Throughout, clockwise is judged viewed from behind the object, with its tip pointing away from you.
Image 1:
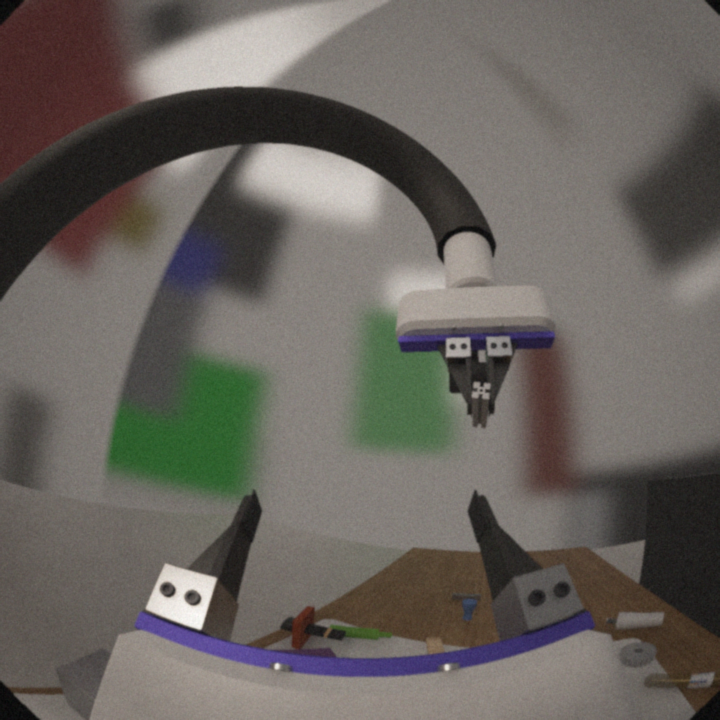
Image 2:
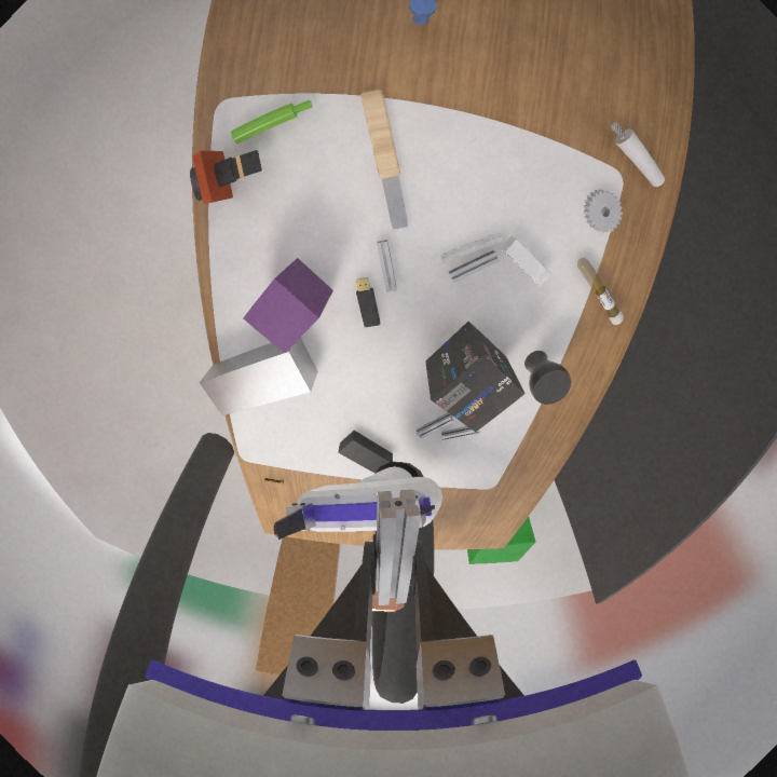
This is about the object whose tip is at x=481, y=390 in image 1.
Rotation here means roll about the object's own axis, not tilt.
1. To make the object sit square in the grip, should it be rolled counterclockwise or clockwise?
clockwise
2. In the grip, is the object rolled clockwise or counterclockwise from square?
counterclockwise
